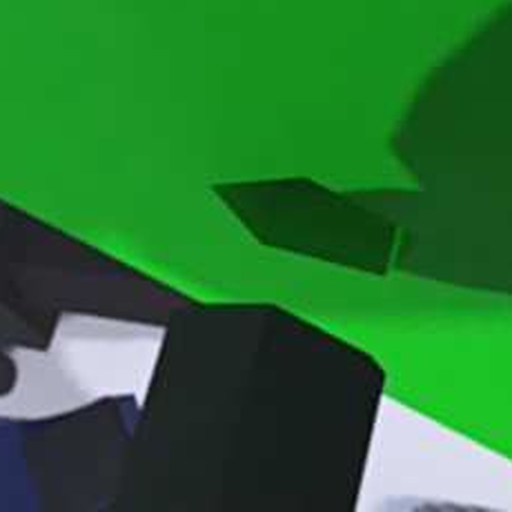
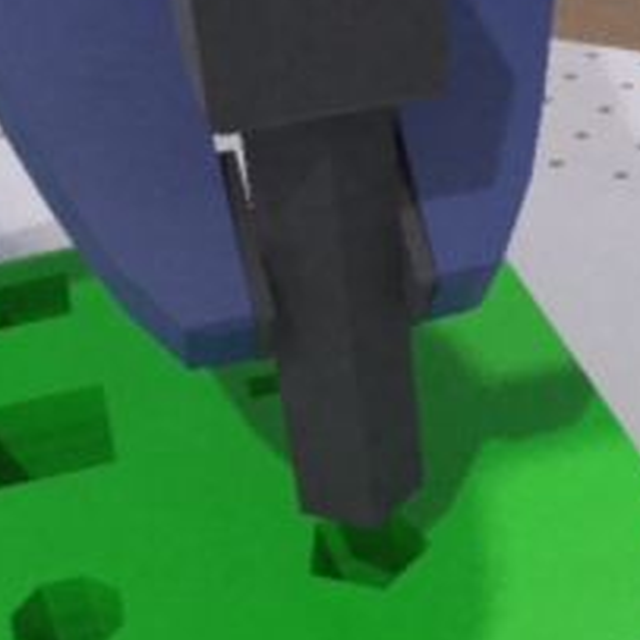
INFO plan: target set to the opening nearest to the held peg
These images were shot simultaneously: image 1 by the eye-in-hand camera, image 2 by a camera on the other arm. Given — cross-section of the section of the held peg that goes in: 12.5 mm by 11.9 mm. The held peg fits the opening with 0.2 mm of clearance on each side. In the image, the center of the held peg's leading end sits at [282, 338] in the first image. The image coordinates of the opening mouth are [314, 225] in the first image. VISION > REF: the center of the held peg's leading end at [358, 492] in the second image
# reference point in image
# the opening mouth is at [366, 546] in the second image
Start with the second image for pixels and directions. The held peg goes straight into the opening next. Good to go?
Yes. It's lined up and straight, so guide it straight in.
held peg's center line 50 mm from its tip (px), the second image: [299, 9]
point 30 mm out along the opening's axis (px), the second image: [335, 297]
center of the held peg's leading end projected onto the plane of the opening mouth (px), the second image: [365, 547]
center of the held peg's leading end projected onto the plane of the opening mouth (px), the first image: [312, 224]
